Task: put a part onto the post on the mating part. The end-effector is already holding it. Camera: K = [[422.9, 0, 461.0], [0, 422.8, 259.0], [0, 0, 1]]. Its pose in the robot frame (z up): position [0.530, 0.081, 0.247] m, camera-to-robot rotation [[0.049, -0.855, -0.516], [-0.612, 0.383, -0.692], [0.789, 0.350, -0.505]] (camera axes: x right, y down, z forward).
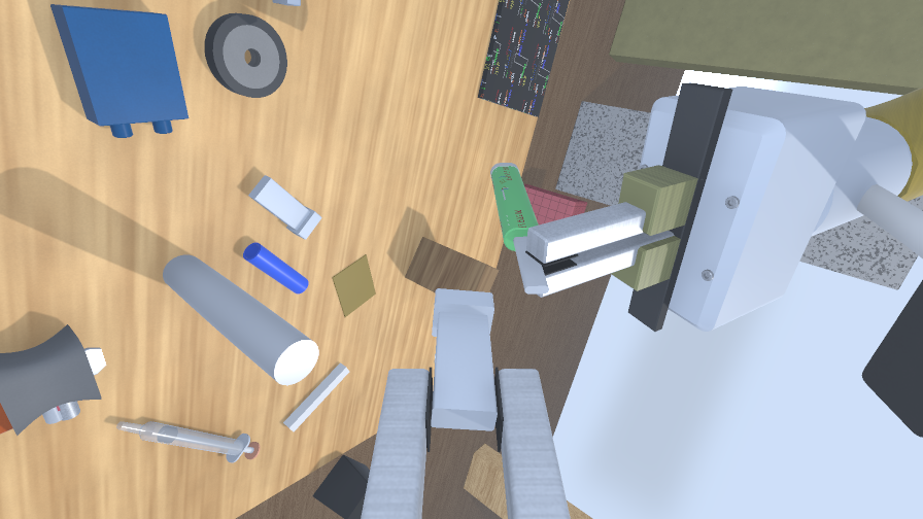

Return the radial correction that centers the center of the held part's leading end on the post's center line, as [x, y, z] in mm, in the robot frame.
[5.1, -15.8, 20.2]
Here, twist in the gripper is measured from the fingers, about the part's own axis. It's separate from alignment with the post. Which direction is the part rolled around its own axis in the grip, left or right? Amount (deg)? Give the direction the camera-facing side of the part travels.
5.4° right
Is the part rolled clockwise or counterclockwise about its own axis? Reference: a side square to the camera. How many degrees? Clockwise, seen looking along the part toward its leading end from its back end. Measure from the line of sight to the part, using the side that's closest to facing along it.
6.6° clockwise
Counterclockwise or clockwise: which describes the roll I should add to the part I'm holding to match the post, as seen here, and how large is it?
Counterclockwise, 6.9°.
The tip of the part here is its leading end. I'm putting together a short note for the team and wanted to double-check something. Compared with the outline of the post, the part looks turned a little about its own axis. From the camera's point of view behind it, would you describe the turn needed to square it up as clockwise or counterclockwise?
Counterclockwise
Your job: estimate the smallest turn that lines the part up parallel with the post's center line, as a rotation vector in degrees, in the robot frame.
[0, 0, 0]
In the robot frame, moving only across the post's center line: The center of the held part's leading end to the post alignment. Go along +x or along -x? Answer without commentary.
+x
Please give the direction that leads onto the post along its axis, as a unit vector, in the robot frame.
[0.00, -0.79, -0.62]
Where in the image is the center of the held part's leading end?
(462, 306)
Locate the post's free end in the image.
(536, 290)
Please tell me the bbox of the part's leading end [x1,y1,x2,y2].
[432, 287, 493, 325]
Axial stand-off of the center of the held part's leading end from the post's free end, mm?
4 mm
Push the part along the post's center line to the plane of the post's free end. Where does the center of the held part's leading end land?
(462, 299)
